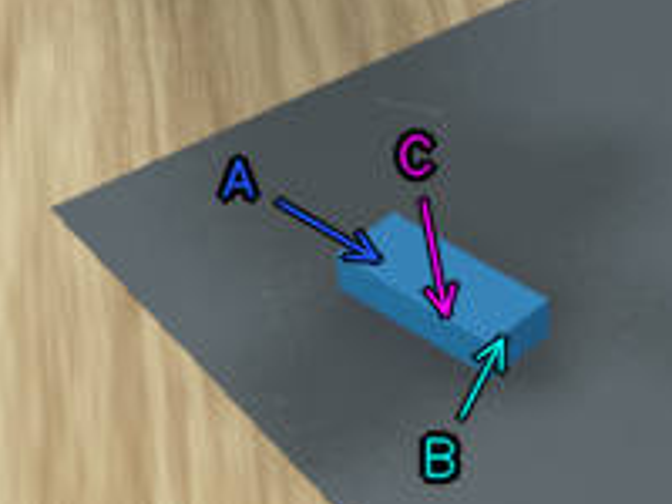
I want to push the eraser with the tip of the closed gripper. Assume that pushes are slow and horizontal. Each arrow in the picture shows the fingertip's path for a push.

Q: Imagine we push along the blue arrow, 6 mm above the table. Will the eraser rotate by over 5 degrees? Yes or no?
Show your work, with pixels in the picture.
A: The push goes from [279, 202] to [376, 258].
In the picture, it goes mostly right.
The center of mass is at [442, 293].
The push's line passes through the center of mass.
Pushing right, through the center of mass, slides it with almost no turn.
Answer: No
